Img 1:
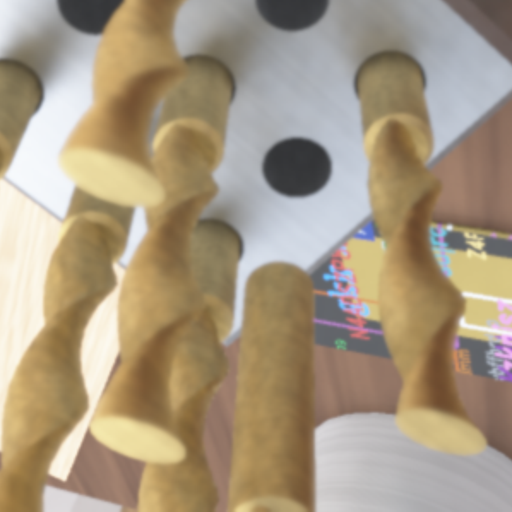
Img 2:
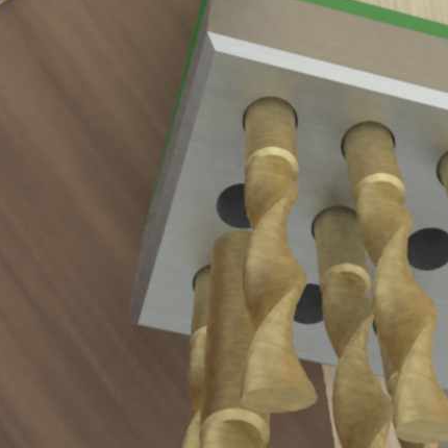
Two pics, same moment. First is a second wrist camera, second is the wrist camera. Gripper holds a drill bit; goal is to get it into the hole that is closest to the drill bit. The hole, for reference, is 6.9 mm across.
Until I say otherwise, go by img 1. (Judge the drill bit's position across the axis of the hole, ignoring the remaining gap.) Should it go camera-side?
Yes.
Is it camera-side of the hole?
No.
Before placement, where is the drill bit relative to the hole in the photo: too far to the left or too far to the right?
It's too far to the left.
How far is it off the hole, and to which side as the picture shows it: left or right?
1.4 mm to the left
